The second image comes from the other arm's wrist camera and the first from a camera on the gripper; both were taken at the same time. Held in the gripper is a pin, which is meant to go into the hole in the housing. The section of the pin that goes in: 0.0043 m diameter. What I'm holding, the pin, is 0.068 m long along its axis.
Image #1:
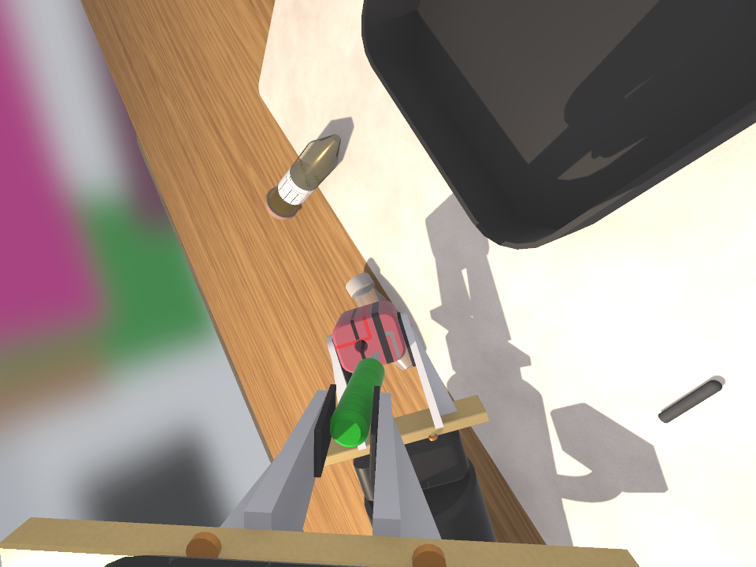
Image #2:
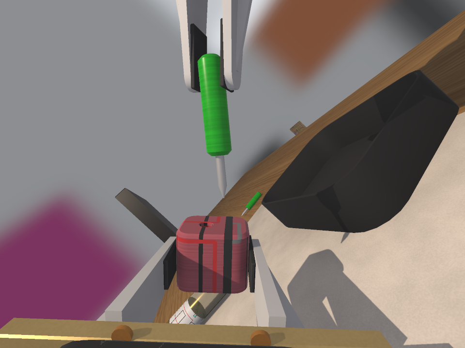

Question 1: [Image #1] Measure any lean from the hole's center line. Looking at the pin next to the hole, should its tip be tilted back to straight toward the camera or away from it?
Its tip should be tilted back away from the camera.
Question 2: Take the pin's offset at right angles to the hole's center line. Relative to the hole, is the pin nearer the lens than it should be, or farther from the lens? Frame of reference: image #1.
Nearer
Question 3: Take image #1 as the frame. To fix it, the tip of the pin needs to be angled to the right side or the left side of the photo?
It needs to be angled to the left side.
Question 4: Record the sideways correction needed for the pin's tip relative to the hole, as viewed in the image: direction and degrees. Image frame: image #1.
Left, 7°
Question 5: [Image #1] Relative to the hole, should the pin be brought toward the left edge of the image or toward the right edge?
It should be brought toward the left edge.
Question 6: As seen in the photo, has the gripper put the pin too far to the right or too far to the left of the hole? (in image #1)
It has put it too far to the right.
